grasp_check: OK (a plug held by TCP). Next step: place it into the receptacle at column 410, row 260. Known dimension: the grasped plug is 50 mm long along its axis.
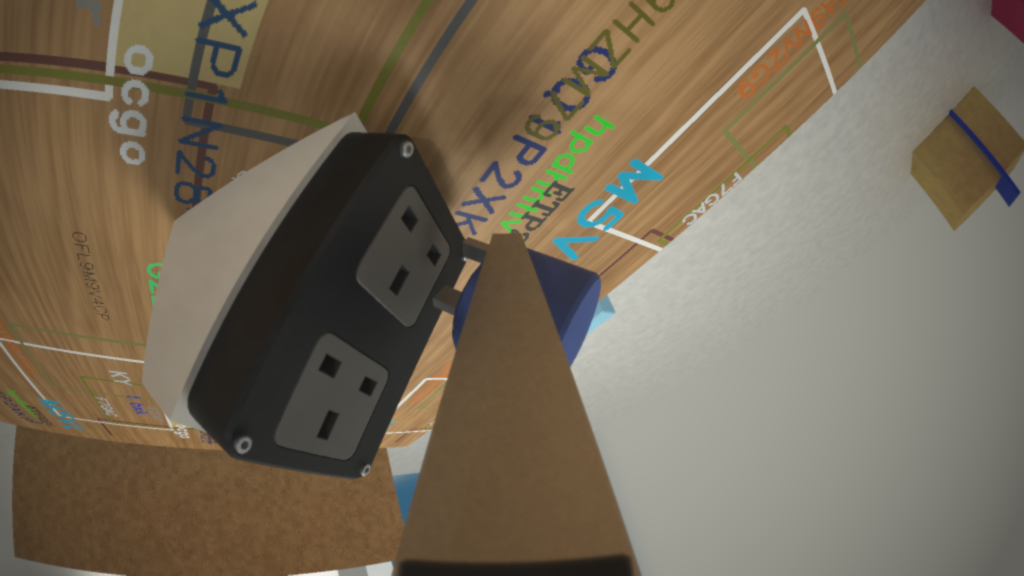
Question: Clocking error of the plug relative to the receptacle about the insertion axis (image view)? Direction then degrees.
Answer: CW 25 deg

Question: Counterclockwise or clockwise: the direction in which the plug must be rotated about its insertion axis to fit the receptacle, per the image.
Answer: counterclockwise

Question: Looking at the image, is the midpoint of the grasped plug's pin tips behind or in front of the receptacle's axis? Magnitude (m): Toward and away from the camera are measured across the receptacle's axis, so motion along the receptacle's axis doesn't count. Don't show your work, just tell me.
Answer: behind, 0.019 m

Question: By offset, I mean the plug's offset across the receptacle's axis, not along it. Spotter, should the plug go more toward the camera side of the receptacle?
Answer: Yes

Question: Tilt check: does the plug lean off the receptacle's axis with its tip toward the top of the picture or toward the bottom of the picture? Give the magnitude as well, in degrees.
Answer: up, 6°

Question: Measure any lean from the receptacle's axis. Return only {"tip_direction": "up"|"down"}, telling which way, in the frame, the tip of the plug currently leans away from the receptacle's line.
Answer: {"tip_direction": "up"}
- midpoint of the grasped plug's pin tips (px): (450, 283)
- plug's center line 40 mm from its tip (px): (549, 324)
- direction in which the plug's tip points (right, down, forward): [-0.87, -0.35, 0.34]
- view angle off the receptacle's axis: 55°
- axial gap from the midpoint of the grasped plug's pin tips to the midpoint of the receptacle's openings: 0.007 m
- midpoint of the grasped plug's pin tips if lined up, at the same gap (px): (427, 265)
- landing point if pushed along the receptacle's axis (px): (435, 279)
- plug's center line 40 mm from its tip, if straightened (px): (553, 312)
